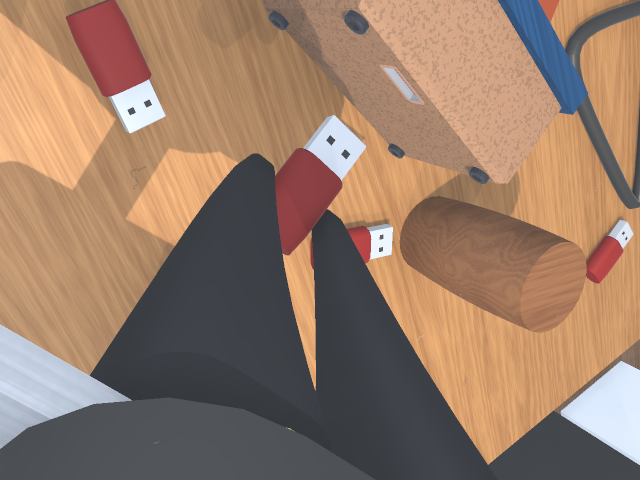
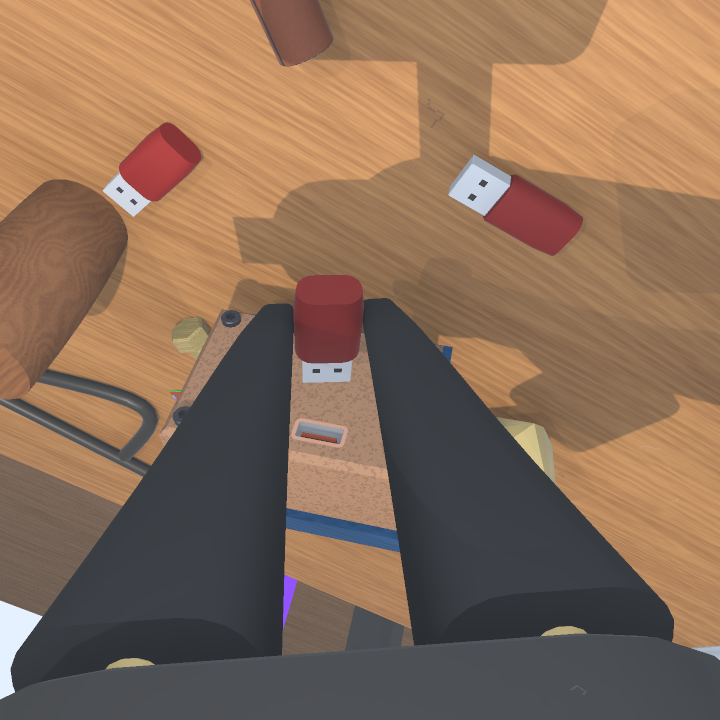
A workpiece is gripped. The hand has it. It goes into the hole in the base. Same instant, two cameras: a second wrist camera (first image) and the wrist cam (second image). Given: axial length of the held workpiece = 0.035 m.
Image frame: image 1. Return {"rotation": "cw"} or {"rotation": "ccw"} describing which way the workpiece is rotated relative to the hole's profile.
{"rotation": "ccw"}
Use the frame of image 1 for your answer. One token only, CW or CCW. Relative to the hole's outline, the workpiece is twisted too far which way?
CCW
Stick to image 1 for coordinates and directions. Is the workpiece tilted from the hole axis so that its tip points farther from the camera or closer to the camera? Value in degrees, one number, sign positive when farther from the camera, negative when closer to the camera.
9
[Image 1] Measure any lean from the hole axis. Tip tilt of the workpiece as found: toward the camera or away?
As found, the tip is tilted 9° away from the camera.
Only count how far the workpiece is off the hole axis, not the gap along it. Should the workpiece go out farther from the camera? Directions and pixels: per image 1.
No
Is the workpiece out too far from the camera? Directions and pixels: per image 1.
Yes
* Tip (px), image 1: [347, 131]
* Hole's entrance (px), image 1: [402, 84]
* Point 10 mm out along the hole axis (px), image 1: [379, 116]
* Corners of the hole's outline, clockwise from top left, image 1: [382, 67], [394, 68], [421, 102], [409, 99]
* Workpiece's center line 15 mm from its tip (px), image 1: [313, 176]
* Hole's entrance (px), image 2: [319, 432]
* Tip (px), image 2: [326, 375]
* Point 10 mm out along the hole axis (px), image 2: [318, 410]
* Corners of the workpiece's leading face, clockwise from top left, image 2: [302, 368], [349, 366], [350, 382], [302, 383]
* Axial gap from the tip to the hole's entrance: 16.7 mm
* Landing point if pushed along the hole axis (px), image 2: [328, 413]
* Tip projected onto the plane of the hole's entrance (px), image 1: [385, 80]
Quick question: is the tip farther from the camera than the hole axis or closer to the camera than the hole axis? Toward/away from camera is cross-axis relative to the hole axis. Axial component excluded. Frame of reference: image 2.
Farther
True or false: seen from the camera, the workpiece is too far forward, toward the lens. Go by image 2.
False
